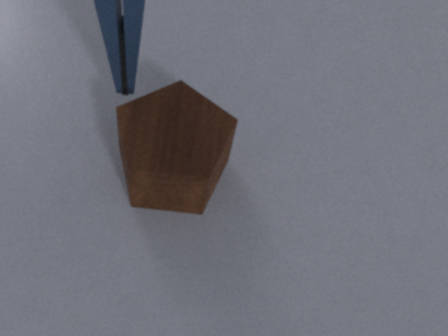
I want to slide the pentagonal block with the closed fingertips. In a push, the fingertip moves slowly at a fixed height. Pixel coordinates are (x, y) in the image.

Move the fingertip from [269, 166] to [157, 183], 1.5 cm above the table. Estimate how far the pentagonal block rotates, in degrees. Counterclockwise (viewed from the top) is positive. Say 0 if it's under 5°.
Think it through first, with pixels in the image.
In the image, it goes mostly left.
The center of mass is at [173, 150].
The push's line passes below the center of mass.
Pushing left, below the center of mass, turns it clockwise.
Answer: -40
